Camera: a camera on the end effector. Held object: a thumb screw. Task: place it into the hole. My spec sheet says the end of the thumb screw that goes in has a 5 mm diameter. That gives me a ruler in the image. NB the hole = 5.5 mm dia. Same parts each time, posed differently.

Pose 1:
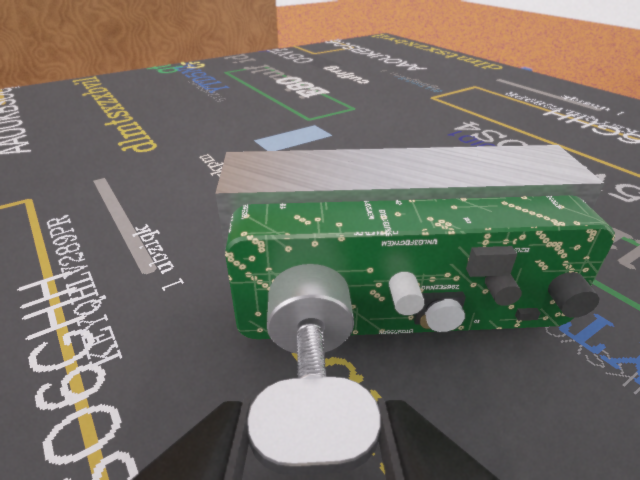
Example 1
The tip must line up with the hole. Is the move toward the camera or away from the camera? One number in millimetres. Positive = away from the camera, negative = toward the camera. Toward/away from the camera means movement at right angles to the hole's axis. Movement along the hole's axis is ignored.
-0.1
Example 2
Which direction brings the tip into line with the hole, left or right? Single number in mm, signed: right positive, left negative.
+0.2
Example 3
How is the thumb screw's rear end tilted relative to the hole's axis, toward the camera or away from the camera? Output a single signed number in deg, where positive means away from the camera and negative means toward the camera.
0
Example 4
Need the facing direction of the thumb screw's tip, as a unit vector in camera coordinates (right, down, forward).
[-0.06, -0.59, 0.81]

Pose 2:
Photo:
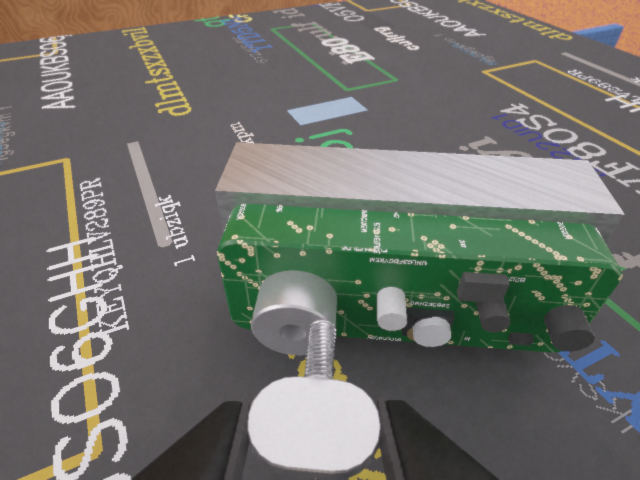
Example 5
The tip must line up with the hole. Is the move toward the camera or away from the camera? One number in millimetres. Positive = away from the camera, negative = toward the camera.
+5.5
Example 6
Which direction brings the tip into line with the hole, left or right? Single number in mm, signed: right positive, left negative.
-5.8
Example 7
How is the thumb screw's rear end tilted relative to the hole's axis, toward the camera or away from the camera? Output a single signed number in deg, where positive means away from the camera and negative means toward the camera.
0
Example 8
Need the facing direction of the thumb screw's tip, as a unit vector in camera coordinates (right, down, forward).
[0.08, -0.68, 0.73]

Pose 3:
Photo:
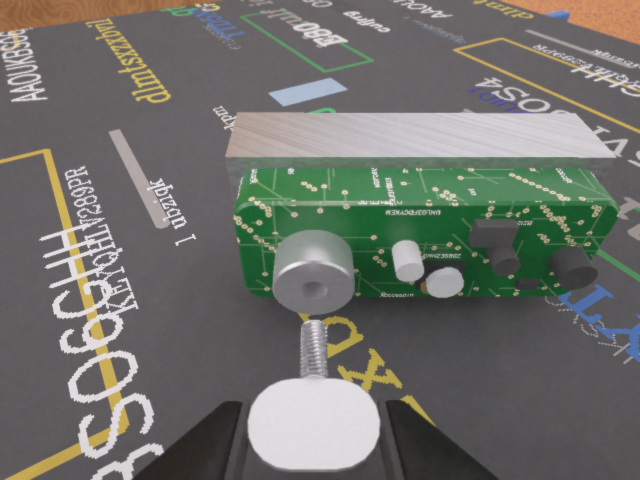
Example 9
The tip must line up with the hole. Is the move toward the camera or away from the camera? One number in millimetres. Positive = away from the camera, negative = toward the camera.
0.0
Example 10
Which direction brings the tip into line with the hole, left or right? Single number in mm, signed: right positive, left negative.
0.0
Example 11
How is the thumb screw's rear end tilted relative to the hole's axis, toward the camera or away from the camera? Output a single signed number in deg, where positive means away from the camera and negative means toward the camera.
0
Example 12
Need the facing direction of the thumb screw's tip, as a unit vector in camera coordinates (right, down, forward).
[-0.01, -0.68, 0.73]

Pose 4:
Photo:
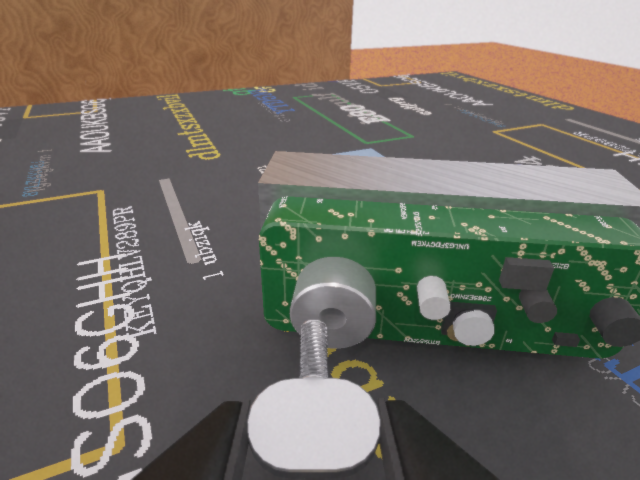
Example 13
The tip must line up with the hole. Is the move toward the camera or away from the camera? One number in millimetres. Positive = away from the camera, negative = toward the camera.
+0.3
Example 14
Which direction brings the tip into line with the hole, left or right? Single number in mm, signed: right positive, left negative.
+3.3
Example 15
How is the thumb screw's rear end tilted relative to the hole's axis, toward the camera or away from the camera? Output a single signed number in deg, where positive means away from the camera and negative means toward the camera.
+11
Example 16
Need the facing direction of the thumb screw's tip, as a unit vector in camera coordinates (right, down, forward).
[-0.01, -0.68, 0.73]

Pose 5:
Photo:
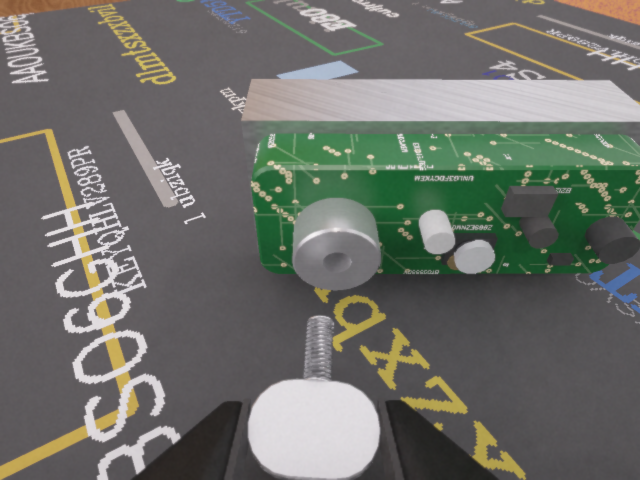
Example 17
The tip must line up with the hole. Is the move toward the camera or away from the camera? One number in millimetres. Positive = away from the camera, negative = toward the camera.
-5.7
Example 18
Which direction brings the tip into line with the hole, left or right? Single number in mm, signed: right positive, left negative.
+3.4
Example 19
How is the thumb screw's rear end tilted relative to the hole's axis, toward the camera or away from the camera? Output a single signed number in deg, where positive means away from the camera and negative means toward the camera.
+10
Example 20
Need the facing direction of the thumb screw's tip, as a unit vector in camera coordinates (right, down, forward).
[0.06, -0.80, 0.60]

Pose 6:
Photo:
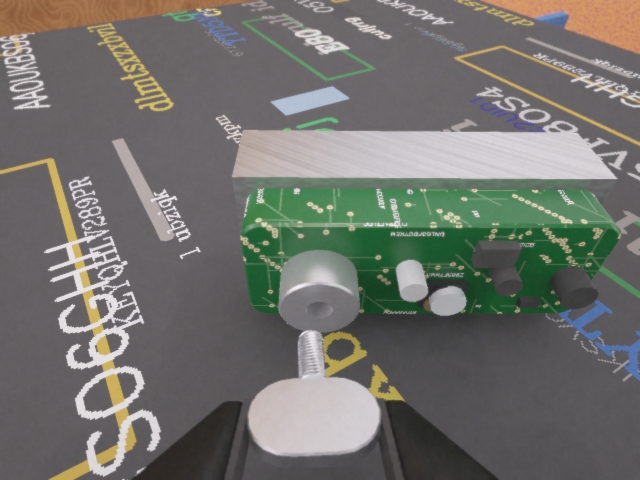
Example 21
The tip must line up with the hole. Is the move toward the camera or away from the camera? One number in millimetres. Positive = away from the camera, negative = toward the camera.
-0.2
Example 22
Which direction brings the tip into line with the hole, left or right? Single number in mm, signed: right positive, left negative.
+1.7
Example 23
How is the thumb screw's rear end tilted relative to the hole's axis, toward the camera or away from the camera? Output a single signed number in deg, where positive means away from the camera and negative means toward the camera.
-15
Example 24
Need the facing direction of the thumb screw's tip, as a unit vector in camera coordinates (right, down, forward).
[-0.05, -0.47, 0.88]

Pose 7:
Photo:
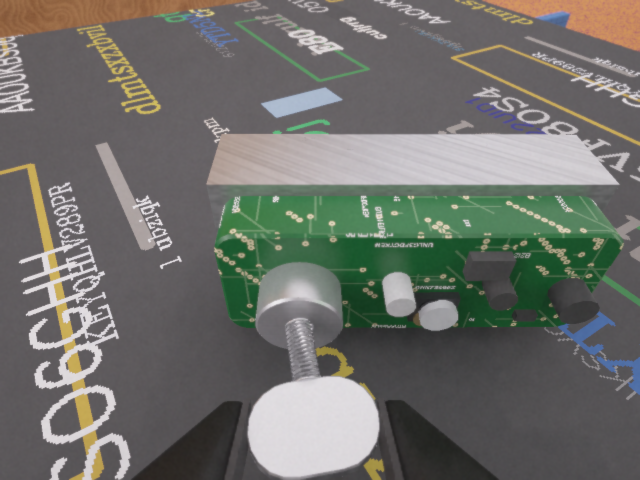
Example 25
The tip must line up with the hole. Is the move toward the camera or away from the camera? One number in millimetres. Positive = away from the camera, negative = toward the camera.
+2.8
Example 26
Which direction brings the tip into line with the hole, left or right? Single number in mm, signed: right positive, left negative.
+0.2
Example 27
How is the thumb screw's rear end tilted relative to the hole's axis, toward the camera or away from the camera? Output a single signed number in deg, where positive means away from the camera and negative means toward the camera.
+5
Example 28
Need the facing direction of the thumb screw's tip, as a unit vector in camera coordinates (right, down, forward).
[-0.17, -0.74, 0.66]

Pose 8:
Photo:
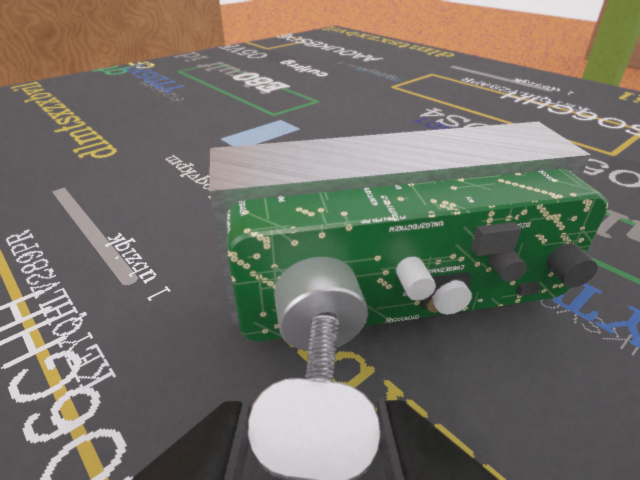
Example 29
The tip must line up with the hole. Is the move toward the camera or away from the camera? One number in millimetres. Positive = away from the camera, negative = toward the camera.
+1.7
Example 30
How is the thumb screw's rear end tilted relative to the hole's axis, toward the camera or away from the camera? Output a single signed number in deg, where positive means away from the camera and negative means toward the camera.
+16
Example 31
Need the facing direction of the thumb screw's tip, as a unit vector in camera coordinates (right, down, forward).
[0.10, -0.82, 0.57]
